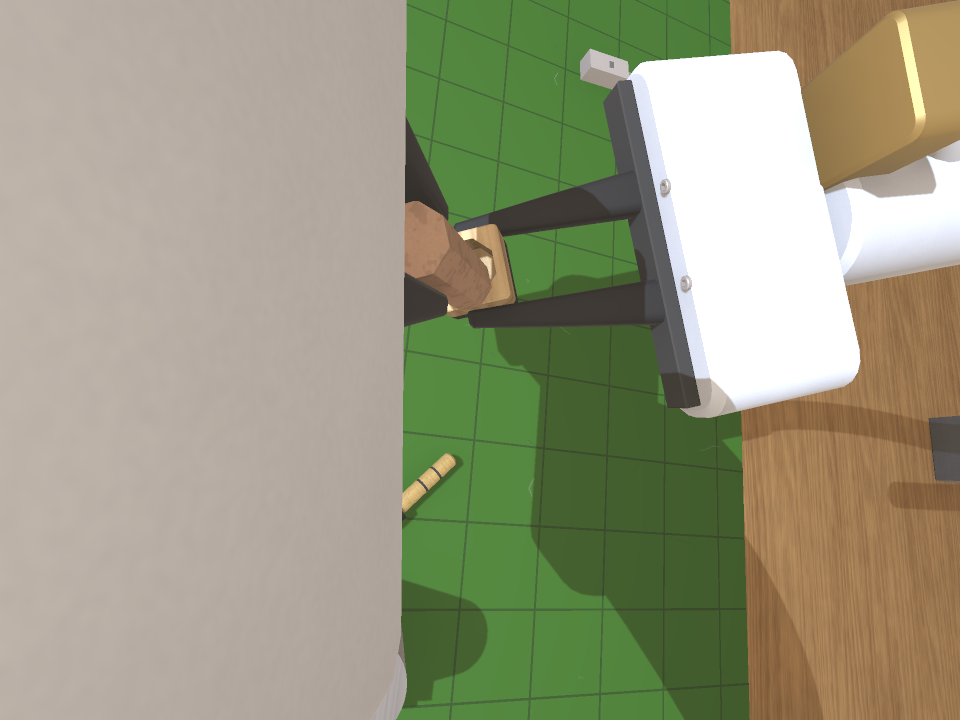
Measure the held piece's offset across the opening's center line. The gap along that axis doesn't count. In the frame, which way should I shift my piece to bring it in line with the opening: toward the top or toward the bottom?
top
